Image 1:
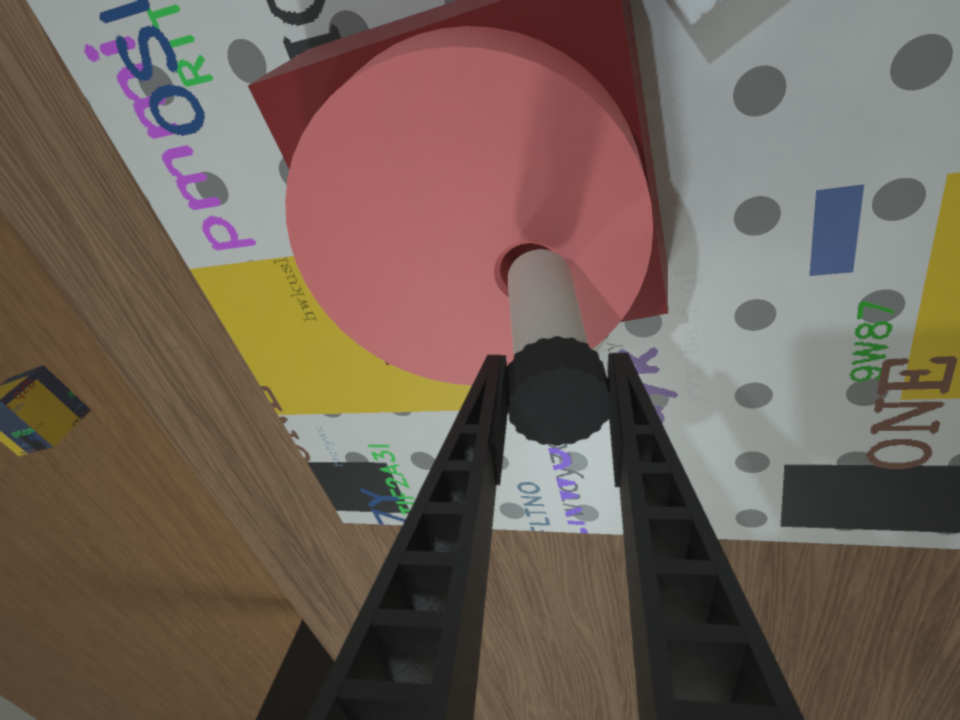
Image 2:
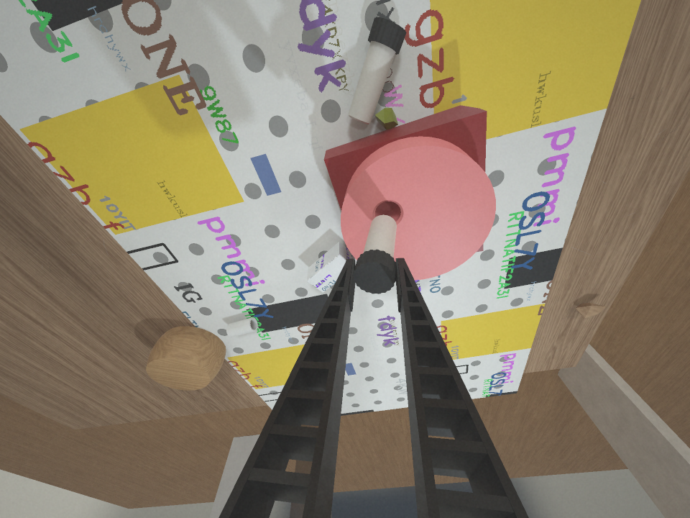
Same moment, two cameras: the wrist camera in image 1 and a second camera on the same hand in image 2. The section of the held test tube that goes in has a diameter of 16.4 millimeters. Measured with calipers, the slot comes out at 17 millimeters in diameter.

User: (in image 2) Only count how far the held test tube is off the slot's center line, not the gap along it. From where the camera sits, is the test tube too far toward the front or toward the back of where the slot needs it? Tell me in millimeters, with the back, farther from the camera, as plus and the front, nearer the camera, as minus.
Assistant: +3.7 mm
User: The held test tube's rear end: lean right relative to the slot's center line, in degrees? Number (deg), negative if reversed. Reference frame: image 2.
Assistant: -6
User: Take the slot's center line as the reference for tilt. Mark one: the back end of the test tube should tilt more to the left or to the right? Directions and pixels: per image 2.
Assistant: right
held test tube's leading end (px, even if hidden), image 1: [538, 275]
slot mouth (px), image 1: [530, 273]
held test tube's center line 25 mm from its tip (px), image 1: [547, 330]
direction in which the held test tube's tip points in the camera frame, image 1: [0.00, -0.61, 0.80]
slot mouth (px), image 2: [387, 214]
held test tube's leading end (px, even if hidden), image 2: [383, 225]
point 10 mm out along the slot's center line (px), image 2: [388, 221]
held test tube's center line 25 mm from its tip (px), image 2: [379, 247]
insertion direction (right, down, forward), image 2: [0.11, -0.60, 0.79]
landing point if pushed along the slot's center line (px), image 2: [383, 219]
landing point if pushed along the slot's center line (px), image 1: [539, 260]
